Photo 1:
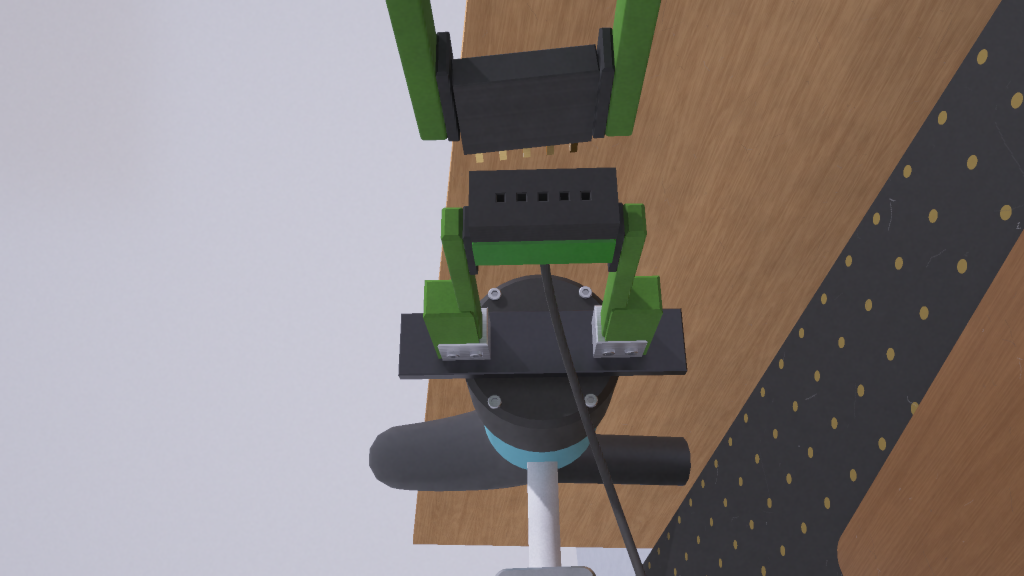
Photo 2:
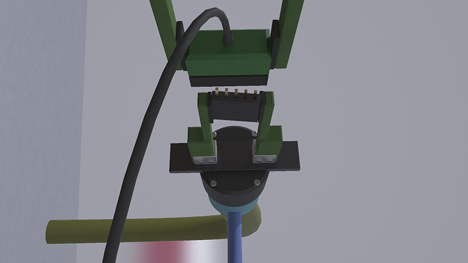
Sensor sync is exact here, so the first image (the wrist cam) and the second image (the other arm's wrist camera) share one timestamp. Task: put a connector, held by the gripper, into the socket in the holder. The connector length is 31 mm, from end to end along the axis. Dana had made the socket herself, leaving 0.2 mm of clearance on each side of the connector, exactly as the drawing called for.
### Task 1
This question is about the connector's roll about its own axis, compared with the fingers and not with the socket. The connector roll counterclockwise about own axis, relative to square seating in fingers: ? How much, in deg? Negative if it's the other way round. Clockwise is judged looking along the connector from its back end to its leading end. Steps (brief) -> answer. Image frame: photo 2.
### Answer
Across its leading end, its midline runs from (215, 88) to (257, 91)
Square in the fingers, that would run from (215, 90) to (257, 89)
So it's rolled about 6° counterclockwise
So: 6

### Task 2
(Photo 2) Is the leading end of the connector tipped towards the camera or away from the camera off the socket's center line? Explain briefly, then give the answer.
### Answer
Leading end at (236, 90)
30 mm back along its center line: (235, 115)
If it were straight, that would be at (235, 113)
The difference has a component of 1.7 px towards the camera
At about 1.52 px/mm, that's 1.7 / 1.52 = 1.1 mm
Its back end leans asin(1.1 / 30) = 2° that way, so its leading end points away from the camera
So: away

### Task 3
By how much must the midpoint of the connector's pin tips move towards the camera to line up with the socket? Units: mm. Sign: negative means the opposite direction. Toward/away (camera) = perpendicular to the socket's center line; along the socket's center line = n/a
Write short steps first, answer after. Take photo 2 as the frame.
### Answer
Photo 2: leading end at (236, 90), socket at (228, 72)
Photo 1: leading end at (526, 154), socket at (543, 196)
Let g be the gap along the axis, d the offset away from photo 2's camera, and s the offset to the right in photo 2
s ≈ 3.6 mm
In photo 2 it looks 9.3 mm out along the axis: 0.51 g - 0.86 d + 0.02 s = 9.3
In photo 1 it looks 9.1 mm out along the axis: 0.49 g + 0.87 d - 0.04 s = 9.1
Solving: g = 18.5 mm, d = 0.2 mm
So: 0.2

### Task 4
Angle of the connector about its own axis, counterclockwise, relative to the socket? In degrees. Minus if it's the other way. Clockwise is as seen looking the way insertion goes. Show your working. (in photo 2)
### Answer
Across its leading end, its midline runs from (215, 88) to (257, 91)
Matched to the socket, that would run from (215, 90) to (257, 89)
So it's rolled about 6° counterclockwise
So: 6

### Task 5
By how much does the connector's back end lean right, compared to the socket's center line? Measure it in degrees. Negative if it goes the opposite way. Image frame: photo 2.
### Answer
0
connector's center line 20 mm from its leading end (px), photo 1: (525, 101)
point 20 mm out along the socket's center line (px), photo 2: (229, 92)
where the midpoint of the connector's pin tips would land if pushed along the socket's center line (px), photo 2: (236, 71)
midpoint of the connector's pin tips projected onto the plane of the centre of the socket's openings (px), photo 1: (527, 196)
